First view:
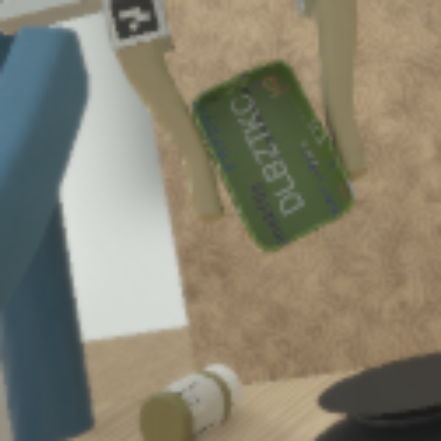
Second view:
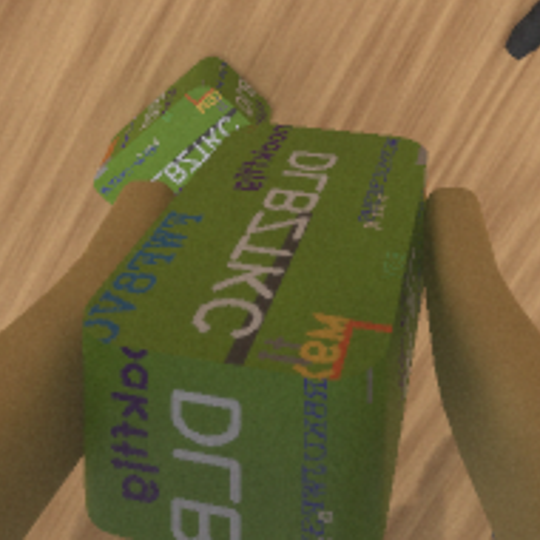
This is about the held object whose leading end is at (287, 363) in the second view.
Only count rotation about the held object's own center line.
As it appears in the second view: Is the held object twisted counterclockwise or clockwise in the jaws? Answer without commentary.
clockwise
